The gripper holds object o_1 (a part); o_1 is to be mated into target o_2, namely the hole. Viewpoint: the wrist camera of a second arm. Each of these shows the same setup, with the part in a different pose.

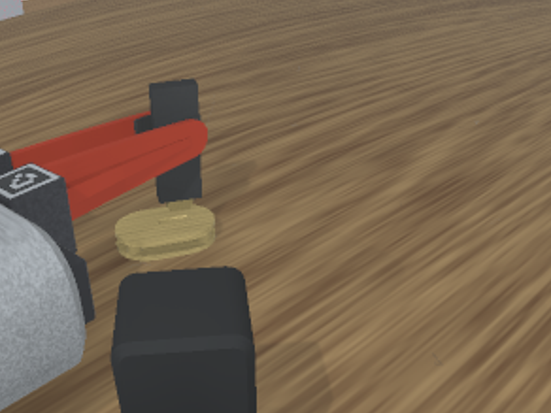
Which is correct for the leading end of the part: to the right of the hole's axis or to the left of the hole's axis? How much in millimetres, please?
right, 2.7 mm
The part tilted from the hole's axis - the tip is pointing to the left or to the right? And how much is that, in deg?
left, 1°
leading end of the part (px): (180, 209)
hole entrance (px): (173, 219)
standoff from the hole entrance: 1.6 mm

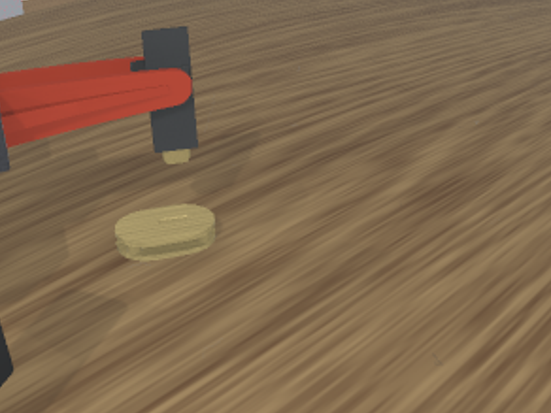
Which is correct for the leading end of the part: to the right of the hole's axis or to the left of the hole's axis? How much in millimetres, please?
right, 3.0 mm
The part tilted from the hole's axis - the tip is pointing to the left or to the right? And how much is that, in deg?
right, 2°
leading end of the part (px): (177, 162)
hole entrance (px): (173, 219)
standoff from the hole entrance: 17.2 mm

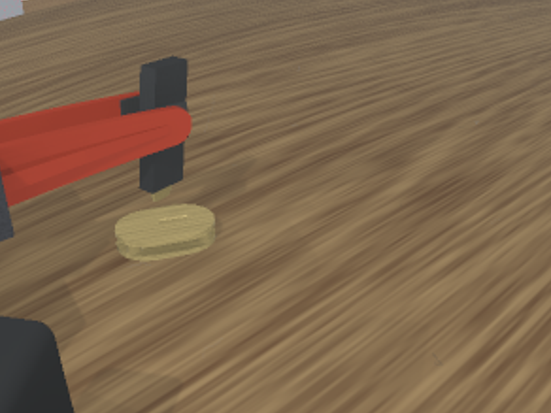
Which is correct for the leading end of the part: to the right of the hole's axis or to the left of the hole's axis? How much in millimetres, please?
left, 3.5 mm
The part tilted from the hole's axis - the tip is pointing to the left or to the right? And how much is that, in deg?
left, 5°
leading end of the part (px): (161, 197)
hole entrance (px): (173, 219)
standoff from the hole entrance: 11.2 mm

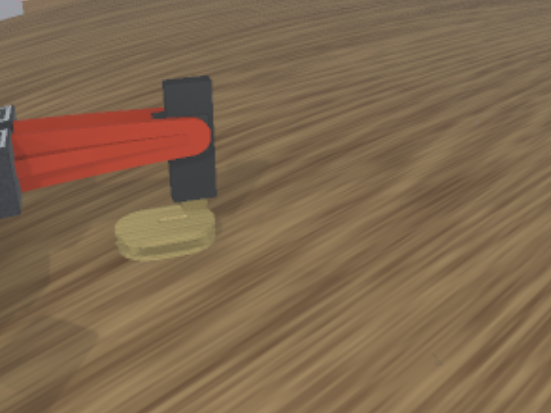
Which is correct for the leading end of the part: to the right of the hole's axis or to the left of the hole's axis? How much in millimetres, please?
right, 7.6 mm
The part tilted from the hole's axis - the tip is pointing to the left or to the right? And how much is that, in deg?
0°
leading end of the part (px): (194, 209)
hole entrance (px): (173, 219)
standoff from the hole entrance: 2.6 mm
